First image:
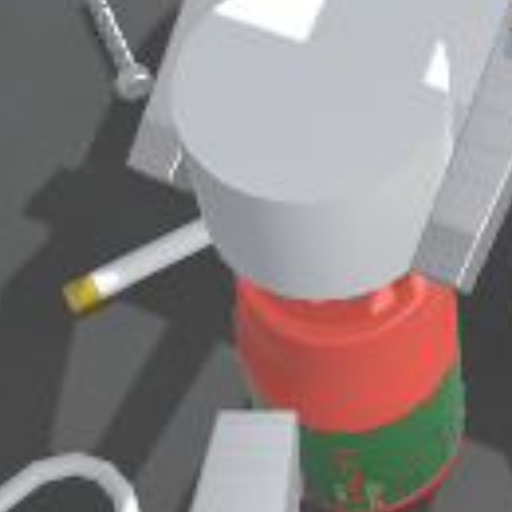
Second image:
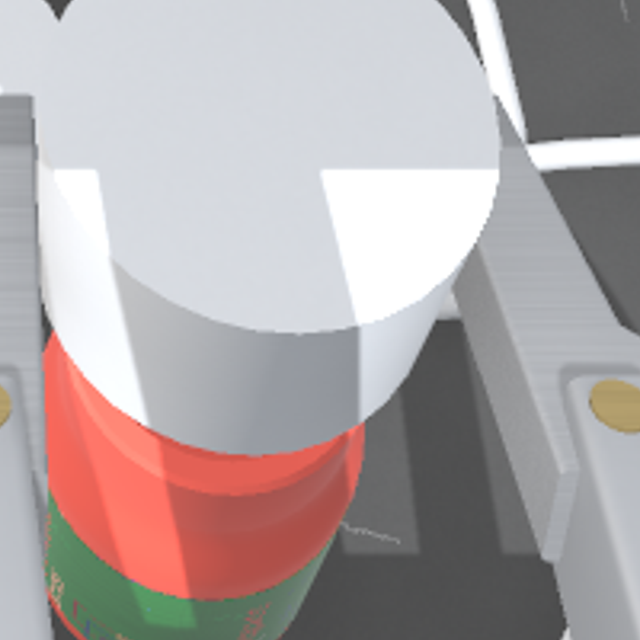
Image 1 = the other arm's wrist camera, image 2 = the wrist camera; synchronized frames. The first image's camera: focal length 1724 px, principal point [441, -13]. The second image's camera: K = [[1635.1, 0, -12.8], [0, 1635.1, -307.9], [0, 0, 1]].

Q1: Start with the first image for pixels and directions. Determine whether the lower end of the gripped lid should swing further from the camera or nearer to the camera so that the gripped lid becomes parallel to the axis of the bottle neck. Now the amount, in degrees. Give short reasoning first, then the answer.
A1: If it were straight, the gripped lid would be seen about 31° from end-on
It's seen about 31° from end-on
Its upper end leans 31 - 31 = 0°
So: 0 degrees
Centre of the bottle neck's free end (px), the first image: [333, 248]
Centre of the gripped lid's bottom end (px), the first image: [327, 186]
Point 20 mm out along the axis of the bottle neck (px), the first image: [322, 184]
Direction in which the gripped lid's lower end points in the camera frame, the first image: [0.04, 0.61, 0.79]
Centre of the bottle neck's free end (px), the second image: [218, 326]
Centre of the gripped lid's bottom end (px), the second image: [231, 248]
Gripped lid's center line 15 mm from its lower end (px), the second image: [249, 176]
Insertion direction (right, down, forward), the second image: [0.01, 0.68, 0.73]
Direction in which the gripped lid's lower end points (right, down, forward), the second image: [0.00, 0.68, 0.73]
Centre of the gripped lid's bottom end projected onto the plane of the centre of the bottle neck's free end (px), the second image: [212, 328]
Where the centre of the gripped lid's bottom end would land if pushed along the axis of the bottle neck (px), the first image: [338, 248]
